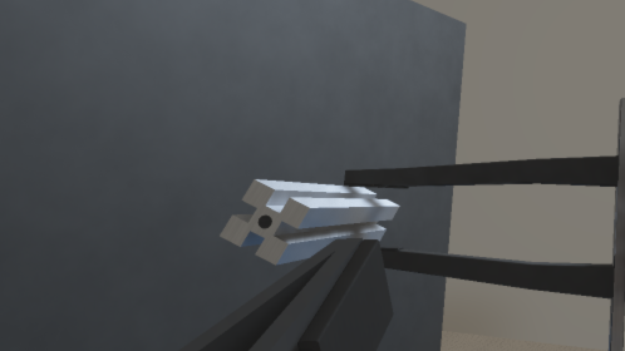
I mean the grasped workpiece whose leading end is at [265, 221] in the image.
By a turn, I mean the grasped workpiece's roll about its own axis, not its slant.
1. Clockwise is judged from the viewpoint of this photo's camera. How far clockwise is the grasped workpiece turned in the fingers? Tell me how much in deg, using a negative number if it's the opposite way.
25
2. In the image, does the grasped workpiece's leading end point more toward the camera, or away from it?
toward
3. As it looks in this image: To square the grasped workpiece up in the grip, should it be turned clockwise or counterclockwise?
counterclockwise
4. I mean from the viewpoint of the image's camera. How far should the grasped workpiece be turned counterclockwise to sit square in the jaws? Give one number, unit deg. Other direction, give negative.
25
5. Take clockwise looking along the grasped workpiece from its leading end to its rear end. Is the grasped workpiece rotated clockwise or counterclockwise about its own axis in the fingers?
clockwise
